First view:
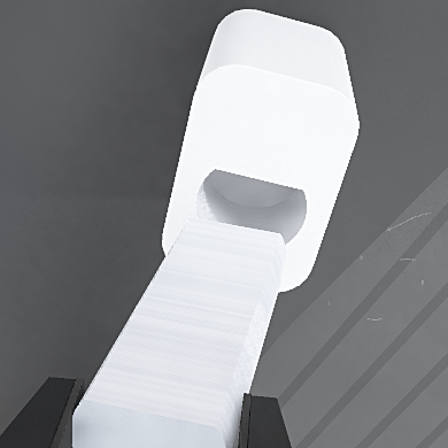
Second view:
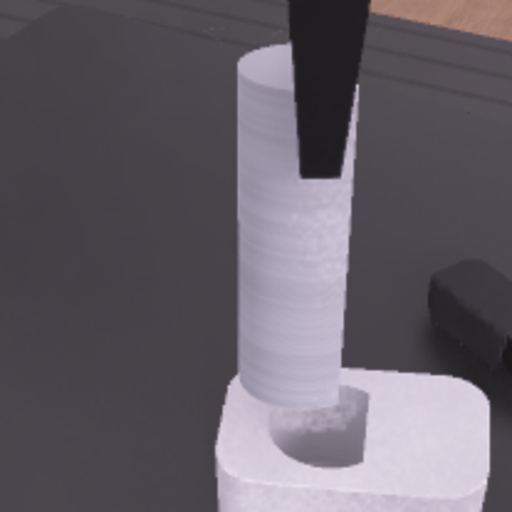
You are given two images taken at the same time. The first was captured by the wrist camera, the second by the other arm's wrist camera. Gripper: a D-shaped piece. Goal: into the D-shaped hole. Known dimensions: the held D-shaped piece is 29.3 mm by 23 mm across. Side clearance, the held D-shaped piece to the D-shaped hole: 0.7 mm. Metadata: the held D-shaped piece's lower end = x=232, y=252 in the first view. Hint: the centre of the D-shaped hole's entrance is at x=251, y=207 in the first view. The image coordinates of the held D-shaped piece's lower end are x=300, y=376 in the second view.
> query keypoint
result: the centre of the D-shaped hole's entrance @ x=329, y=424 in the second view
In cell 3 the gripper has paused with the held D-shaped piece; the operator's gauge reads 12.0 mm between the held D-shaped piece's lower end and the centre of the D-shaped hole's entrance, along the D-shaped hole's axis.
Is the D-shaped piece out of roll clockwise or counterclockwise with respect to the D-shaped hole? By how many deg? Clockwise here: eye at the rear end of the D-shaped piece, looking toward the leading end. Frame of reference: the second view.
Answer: Counterclockwise, 8°
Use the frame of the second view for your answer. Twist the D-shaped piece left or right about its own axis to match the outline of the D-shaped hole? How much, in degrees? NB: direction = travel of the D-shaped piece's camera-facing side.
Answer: Left, 8°
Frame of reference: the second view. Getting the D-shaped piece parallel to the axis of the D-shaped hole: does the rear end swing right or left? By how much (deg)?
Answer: Left, 1°
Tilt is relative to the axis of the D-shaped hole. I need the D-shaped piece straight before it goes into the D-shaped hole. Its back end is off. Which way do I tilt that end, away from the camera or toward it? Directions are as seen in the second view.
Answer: Toward the camera.
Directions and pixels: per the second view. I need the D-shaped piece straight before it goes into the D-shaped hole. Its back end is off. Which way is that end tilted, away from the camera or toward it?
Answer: Away from the camera.
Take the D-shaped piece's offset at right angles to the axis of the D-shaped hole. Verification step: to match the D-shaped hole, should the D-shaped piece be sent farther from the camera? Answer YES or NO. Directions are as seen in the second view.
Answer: NO
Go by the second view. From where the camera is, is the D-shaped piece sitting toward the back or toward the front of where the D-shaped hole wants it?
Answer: back
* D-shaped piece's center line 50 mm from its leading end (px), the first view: x=178, y=378
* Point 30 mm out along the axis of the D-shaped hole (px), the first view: x=245, y=269
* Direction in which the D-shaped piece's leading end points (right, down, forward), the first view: [0.15, -0.41, 0.90]
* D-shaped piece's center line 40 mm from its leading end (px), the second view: x=306, y=211
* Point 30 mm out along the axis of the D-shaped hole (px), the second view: x=334, y=323
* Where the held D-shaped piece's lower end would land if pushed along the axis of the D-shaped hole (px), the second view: x=299, y=414
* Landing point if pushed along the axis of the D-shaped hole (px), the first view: x=235, y=228
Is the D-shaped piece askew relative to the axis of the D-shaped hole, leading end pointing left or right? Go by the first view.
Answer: Right
